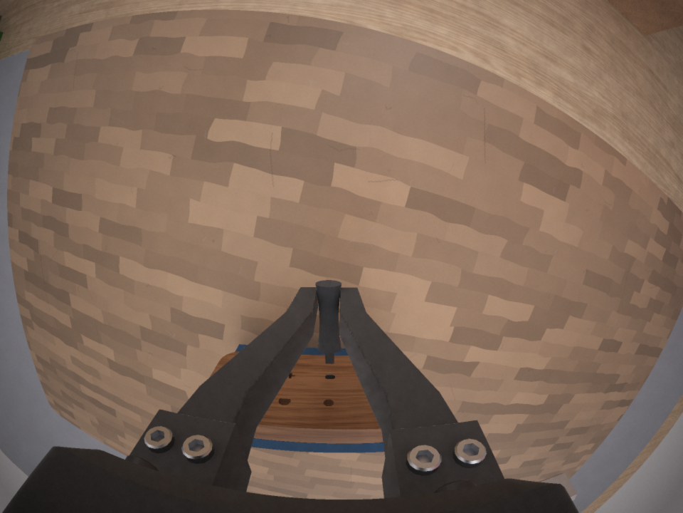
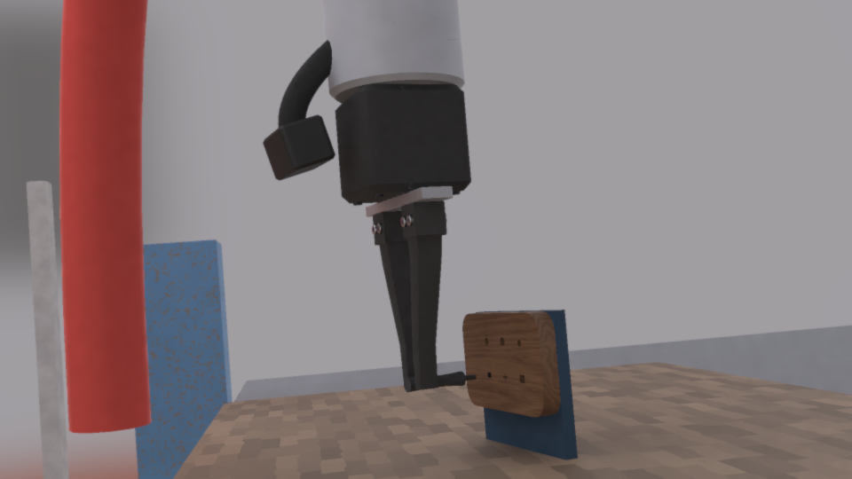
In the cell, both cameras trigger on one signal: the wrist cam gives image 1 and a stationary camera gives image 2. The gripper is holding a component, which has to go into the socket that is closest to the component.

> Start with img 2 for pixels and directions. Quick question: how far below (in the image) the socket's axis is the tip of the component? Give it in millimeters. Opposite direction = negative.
0.0

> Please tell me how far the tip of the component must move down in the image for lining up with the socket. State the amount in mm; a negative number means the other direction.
0.0

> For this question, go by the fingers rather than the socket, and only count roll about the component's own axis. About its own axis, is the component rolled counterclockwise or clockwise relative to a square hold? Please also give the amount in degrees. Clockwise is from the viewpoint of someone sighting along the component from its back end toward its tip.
Hard to tell from this view: probably between 20 deg clockwise and 10 deg counterclockwise. A closer look or another angle would help.

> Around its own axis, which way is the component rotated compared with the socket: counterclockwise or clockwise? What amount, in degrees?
Hard to tell from this view: somewhere between 18 deg clockwise and 13 deg counterclockwise. I'd look again from closer, or from another side.

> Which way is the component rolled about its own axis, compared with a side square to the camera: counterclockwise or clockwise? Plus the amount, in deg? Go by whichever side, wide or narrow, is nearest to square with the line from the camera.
Unclear from this view: somewhere between 48 deg clockwise and 12 deg counterclockwise. A closer look or another angle would help.
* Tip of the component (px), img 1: [329, 362]
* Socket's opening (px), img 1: [330, 376]
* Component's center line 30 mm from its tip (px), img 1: [328, 303]
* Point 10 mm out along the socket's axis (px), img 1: [329, 360]
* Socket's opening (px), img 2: [489, 375]
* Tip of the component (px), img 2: [474, 376]
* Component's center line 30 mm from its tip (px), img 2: [422, 383]
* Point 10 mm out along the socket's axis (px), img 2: [472, 377]
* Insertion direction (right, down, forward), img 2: [0.92, -0.05, 0.38]
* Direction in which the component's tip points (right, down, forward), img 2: [0.92, -0.05, 0.38]
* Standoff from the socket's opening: 8.7 mm
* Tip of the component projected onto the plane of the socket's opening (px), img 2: [489, 375]
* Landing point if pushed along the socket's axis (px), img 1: [330, 376]
